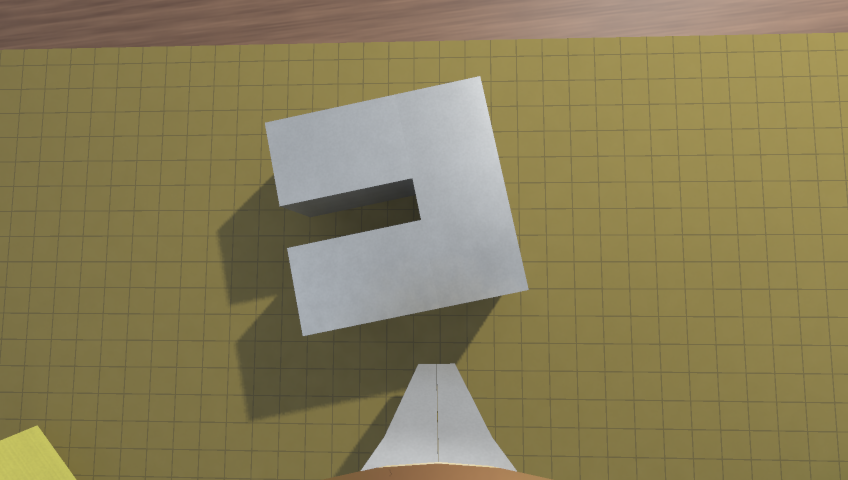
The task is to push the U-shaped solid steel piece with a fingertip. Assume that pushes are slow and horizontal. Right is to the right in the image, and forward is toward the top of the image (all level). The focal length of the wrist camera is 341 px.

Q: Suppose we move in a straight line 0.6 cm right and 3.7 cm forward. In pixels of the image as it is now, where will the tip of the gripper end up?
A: (452, 269)

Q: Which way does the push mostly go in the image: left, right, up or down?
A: up

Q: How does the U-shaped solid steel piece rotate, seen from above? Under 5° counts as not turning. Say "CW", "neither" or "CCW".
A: CCW
